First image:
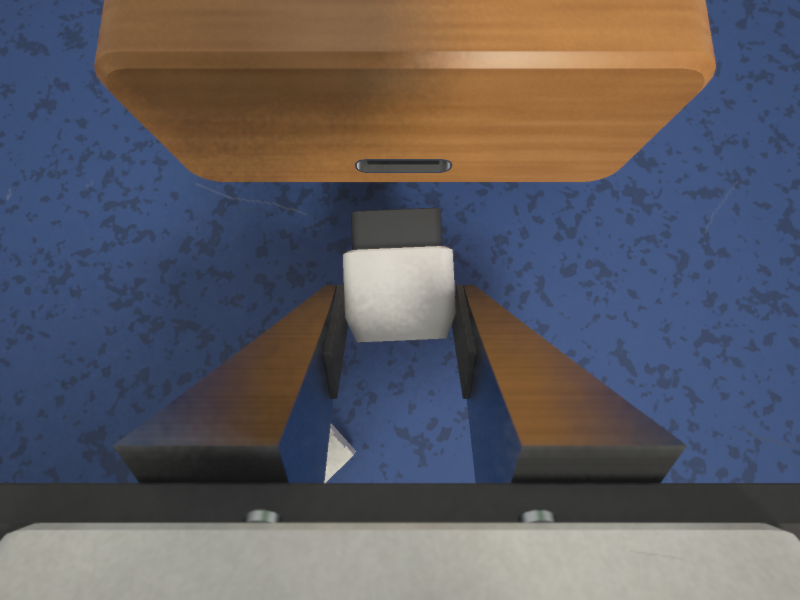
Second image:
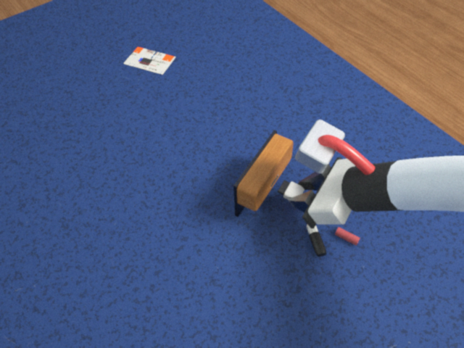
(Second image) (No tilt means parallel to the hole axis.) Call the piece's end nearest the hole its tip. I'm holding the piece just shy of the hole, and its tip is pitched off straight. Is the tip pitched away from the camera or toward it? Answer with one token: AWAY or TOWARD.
TOWARD

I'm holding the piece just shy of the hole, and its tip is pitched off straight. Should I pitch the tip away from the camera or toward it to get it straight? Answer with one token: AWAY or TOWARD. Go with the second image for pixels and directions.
AWAY

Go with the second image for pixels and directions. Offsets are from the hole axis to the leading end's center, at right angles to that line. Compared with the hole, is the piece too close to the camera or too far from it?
Too far

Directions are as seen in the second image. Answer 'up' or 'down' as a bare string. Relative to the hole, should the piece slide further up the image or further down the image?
up
